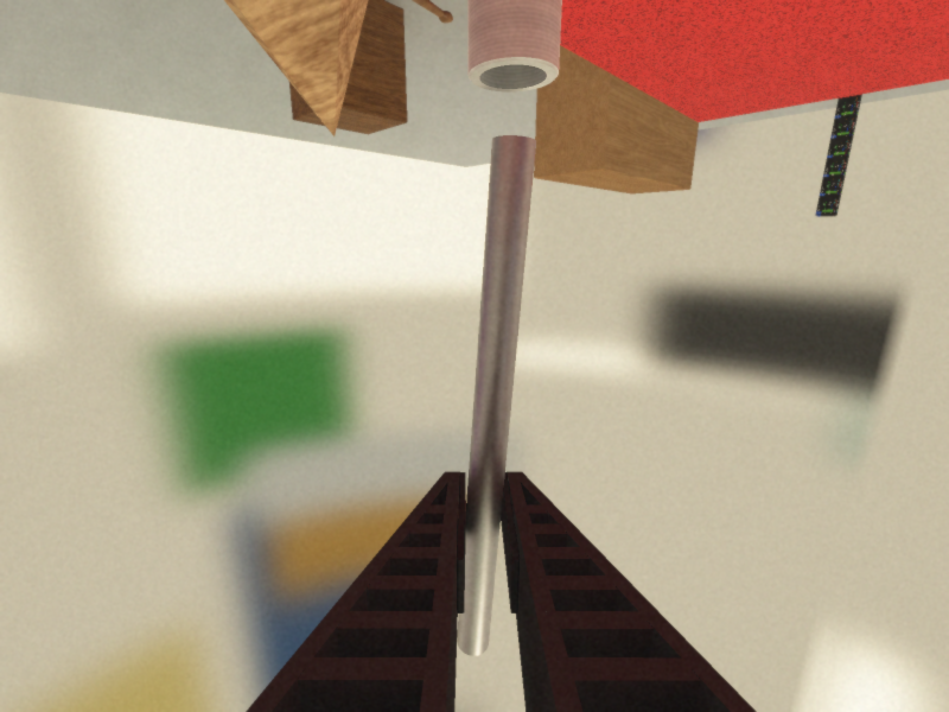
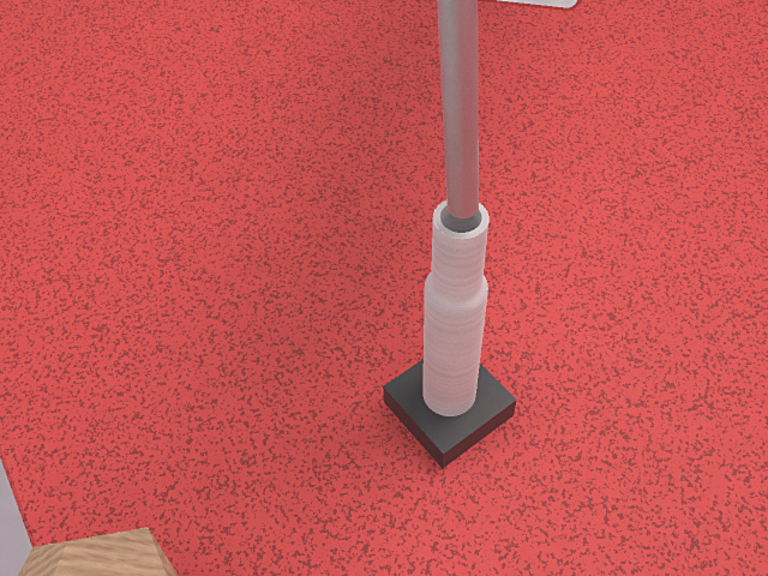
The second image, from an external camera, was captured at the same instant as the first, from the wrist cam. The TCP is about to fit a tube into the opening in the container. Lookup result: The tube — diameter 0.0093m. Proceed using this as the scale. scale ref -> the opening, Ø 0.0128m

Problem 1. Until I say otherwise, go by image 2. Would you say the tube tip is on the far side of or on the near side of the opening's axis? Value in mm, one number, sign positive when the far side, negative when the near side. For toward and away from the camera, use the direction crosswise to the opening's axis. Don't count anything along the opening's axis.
-5

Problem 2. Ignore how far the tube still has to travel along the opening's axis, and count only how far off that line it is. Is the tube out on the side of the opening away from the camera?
No

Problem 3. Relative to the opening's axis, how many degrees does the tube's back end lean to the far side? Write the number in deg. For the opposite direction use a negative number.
0

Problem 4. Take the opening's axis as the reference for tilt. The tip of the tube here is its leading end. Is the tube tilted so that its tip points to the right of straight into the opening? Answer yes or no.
yes

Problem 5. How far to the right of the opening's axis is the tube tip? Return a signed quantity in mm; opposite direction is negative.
0
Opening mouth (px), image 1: (513, 77)
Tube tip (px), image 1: (514, 140)
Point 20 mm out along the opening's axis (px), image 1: (510, 188)
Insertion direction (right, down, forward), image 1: [0.00, -0.97, -0.26]
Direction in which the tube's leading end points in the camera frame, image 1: [0.06, -0.96, -0.26]
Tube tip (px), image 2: (462, 206)
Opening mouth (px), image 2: (460, 216)
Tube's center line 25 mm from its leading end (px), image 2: (461, 143)
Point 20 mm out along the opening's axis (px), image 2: (464, 170)
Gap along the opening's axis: 10 mm
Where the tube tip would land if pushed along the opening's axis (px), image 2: (461, 229)
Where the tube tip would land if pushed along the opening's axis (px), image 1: (515, 86)

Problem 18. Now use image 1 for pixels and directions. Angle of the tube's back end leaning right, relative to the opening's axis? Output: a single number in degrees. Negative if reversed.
-4

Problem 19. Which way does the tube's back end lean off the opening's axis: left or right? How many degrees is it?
4° left
